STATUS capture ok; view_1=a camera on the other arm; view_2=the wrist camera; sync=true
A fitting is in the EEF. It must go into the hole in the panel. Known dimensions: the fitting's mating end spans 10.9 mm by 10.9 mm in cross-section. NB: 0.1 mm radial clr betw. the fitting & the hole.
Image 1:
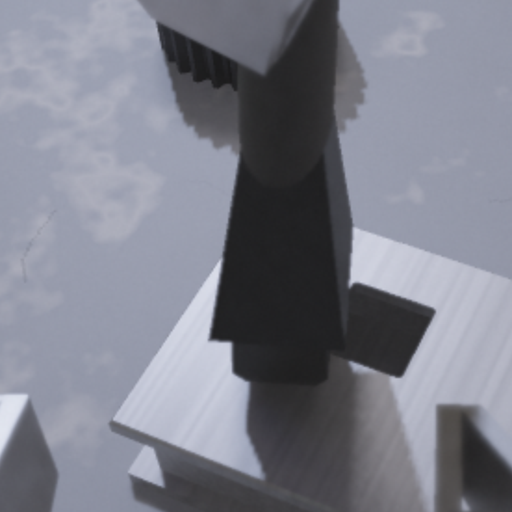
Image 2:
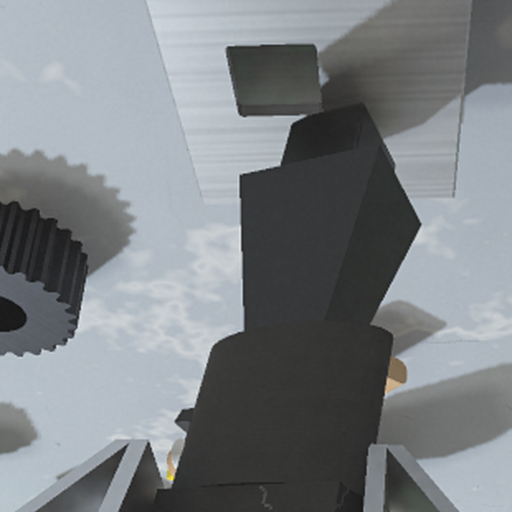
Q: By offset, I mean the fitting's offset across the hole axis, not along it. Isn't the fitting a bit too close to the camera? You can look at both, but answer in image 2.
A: No
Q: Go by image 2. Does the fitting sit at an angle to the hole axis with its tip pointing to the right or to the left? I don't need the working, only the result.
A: right
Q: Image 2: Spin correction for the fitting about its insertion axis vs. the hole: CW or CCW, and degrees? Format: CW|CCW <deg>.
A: CW 22
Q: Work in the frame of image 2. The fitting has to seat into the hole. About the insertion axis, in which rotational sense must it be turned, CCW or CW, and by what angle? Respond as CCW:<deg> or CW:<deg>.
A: CW:22
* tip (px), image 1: (283, 355)
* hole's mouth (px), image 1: (377, 328)
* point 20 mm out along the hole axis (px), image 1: (374, 217)
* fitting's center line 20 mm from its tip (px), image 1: (285, 225)
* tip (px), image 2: (347, 133)
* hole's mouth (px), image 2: (275, 81)
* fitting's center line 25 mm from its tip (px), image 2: (313, 280)
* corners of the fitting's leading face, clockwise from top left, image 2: (304, 116), (363, 101), (388, 151), (332, 163)
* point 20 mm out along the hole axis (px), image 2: (269, 201)
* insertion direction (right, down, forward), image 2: [-0.02, -0.87, 0.49]
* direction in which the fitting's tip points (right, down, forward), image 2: [0.15, -0.86, 0.49]
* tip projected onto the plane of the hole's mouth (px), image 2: (347, 128)
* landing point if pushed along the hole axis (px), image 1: (284, 361)
